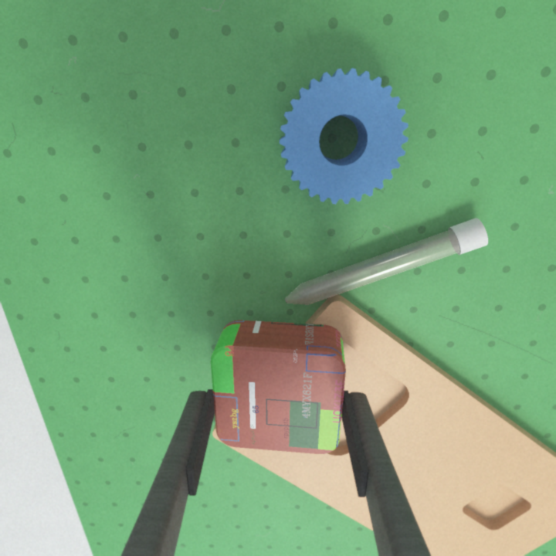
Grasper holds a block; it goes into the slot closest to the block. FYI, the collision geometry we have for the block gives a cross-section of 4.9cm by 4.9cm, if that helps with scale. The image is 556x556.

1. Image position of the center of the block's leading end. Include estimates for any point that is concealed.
(281, 371)

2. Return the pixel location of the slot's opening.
(333, 400)

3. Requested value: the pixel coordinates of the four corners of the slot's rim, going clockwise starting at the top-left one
(325, 329), (418, 394), (339, 461), (252, 407)

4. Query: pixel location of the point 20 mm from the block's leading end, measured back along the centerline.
(276, 404)

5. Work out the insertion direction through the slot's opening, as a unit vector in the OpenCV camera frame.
[0.05, -0.38, 0.92]

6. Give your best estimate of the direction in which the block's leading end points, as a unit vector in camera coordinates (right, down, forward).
[0.10, -0.40, 0.91]

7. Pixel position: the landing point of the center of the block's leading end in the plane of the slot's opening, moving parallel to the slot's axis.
(281, 369)

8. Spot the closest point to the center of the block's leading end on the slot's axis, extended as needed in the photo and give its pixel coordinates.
(333, 403)

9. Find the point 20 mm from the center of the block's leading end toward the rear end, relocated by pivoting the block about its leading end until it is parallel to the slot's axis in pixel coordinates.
(279, 404)

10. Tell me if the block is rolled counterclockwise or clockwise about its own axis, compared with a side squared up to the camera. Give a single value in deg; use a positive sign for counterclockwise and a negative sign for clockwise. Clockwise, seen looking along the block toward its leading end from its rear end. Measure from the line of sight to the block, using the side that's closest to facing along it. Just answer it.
+6

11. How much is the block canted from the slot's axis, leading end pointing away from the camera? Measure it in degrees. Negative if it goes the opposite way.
-1

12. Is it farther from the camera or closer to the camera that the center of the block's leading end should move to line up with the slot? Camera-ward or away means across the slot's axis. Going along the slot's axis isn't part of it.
Farther

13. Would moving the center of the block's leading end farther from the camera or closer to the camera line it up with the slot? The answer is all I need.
Farther

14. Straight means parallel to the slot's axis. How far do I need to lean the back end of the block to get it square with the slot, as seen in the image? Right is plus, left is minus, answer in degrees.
3°

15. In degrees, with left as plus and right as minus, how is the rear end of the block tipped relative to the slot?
+3°
